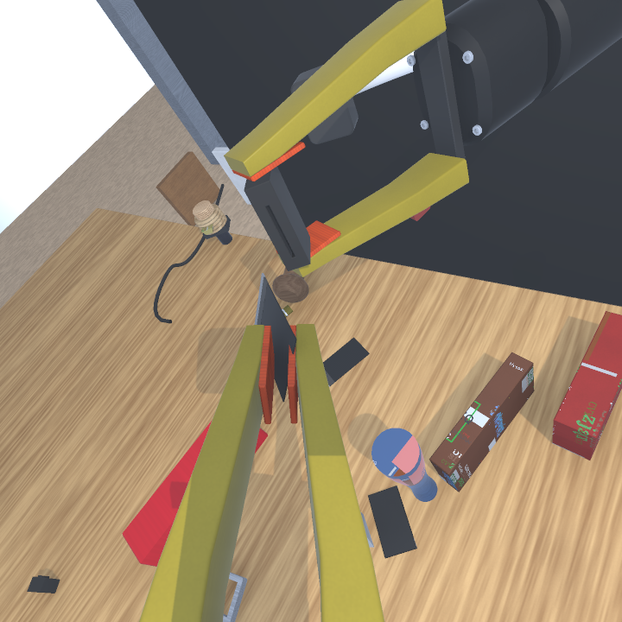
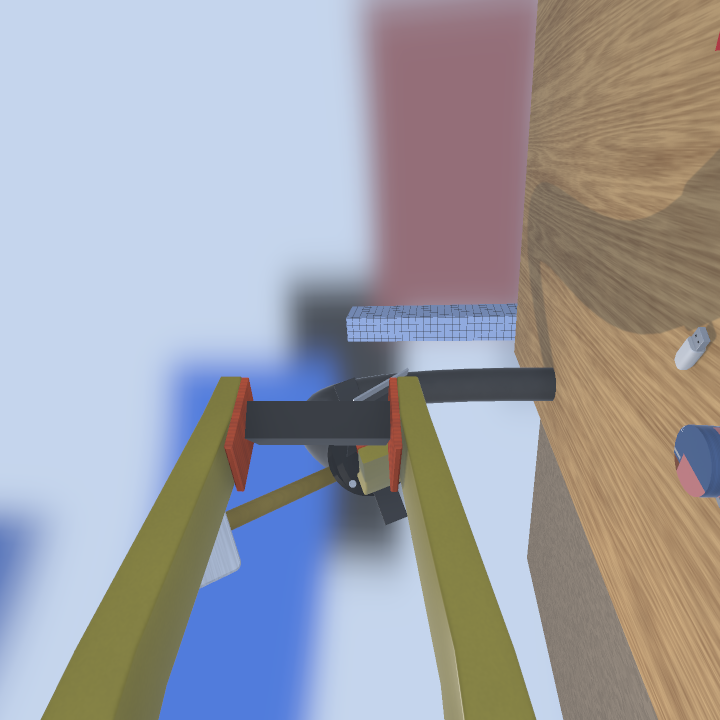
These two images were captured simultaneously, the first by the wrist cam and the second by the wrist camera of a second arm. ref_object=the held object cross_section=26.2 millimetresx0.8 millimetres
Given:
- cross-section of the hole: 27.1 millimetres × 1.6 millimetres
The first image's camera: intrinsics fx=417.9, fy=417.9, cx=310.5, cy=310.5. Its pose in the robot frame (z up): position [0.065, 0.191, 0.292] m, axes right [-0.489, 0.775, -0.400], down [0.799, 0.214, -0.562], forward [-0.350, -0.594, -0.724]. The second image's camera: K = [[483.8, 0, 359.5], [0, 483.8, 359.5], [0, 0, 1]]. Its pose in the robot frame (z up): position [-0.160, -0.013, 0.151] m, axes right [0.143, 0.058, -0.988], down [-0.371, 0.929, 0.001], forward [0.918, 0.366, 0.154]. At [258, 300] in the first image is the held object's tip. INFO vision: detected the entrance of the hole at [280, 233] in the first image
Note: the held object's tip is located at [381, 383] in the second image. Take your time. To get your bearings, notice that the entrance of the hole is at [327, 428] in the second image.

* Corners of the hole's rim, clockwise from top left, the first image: [265, 206], [268, 205], [295, 256], [291, 258]
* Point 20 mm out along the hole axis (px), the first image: [278, 260]
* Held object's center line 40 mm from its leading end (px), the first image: [281, 352]
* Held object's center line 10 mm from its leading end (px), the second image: [378, 397]
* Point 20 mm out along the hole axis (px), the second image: [330, 435]
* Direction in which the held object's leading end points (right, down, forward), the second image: [0.07, -0.57, -0.82]
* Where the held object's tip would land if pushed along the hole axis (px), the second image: [383, 375]
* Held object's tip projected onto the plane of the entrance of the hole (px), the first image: [261, 279]

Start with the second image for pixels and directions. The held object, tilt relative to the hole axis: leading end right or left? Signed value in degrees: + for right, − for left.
3.8

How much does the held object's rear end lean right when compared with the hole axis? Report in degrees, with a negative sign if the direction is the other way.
-3.8

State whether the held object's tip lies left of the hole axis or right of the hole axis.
Right

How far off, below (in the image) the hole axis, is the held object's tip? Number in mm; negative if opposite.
-19

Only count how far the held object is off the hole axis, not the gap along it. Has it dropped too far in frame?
No

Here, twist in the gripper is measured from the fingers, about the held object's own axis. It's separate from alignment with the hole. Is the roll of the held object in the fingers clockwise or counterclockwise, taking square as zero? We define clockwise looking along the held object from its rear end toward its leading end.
Clockwise

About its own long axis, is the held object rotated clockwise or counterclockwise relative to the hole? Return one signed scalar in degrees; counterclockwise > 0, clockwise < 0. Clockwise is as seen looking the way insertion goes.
-34.6

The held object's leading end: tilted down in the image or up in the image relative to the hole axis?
Up

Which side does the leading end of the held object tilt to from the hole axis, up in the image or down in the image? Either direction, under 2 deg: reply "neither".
Up
